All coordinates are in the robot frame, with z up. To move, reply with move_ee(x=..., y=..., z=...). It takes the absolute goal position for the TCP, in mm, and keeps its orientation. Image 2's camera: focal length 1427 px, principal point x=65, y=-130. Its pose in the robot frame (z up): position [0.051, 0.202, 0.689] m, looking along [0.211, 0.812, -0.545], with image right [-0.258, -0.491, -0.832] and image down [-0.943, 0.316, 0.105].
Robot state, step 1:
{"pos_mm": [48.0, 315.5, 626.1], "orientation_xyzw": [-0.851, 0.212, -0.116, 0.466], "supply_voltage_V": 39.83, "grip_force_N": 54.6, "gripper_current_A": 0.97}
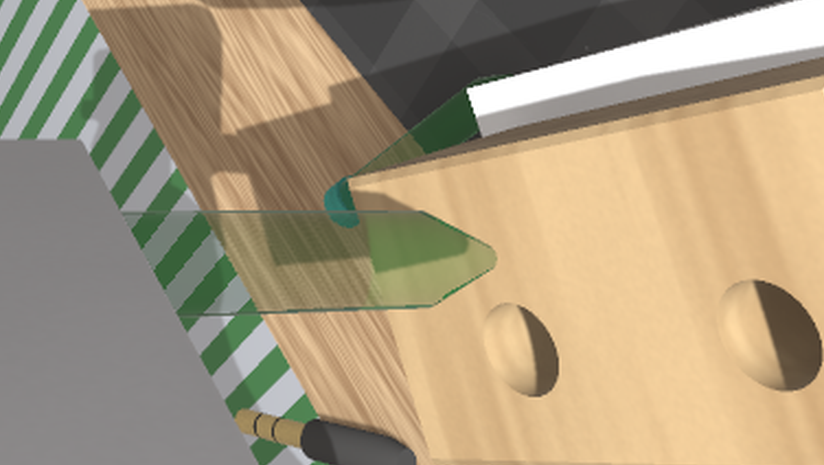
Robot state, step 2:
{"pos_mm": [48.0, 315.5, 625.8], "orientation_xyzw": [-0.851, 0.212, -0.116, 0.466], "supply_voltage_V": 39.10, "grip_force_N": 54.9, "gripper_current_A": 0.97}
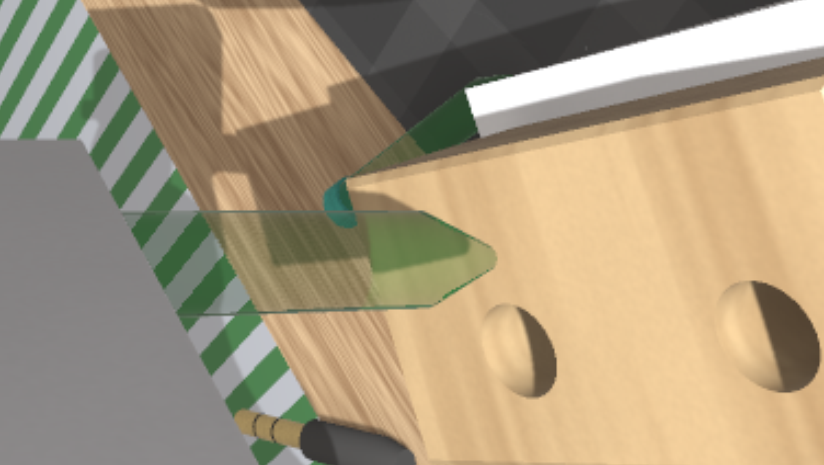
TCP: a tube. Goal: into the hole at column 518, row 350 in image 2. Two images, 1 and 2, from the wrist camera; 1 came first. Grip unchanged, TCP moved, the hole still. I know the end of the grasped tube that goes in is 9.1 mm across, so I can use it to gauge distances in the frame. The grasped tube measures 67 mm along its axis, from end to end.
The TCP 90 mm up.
move_ee(x=48.0, y=315.5, z=715.8)
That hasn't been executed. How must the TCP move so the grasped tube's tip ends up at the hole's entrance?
move_ee(x=37.3, y=322.7, z=618.7)
